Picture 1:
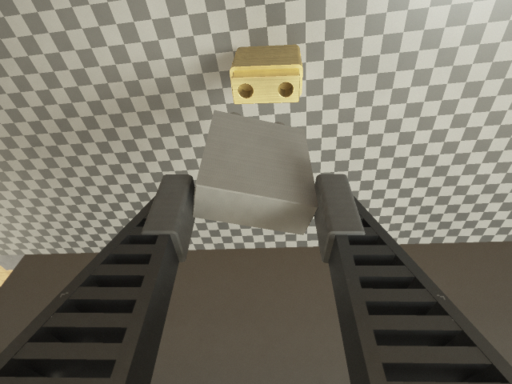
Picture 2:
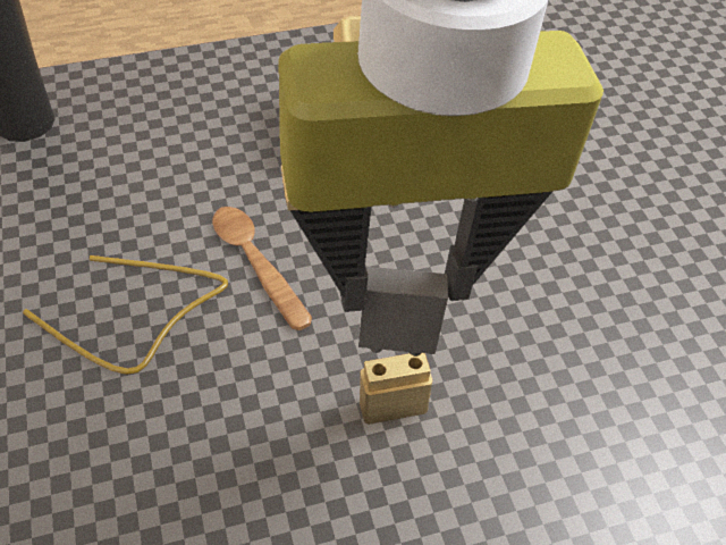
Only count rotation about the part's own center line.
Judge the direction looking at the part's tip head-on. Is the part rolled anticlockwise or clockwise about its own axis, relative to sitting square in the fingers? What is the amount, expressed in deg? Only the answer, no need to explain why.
anticlockwise, 14°
